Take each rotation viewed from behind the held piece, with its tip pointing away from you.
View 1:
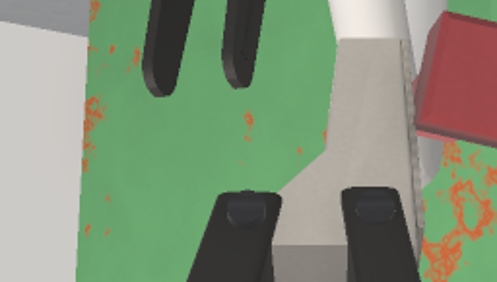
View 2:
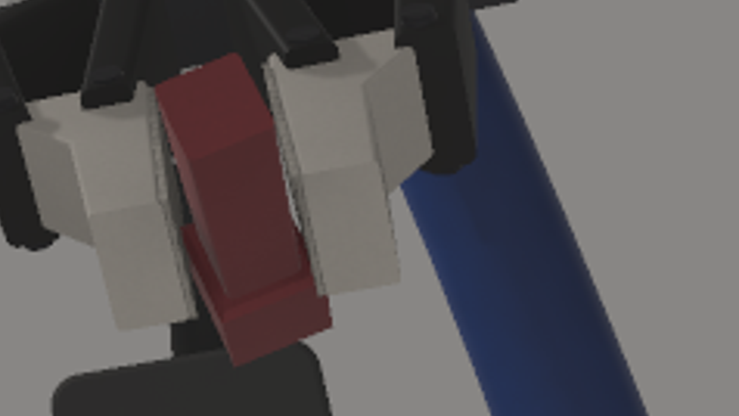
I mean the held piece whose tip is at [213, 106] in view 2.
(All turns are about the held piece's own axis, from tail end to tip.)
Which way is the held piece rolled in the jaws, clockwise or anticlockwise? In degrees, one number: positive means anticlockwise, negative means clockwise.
-13
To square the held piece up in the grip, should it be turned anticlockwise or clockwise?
anticlockwise
